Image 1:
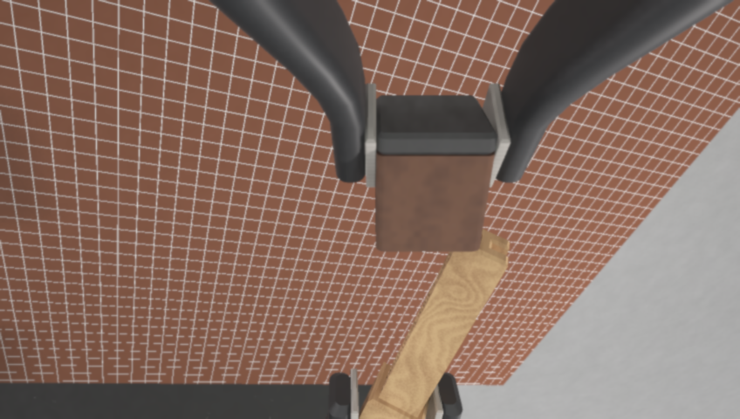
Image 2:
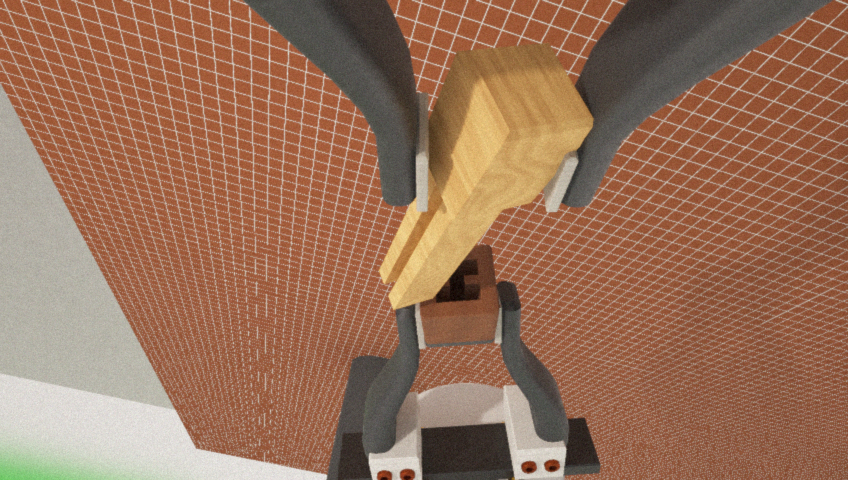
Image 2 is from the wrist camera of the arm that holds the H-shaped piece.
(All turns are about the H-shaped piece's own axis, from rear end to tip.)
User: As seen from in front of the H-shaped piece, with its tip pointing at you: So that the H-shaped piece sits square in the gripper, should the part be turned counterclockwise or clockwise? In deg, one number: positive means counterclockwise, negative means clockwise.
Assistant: 22
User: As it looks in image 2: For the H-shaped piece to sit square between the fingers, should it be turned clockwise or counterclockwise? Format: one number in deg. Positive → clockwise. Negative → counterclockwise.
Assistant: 22
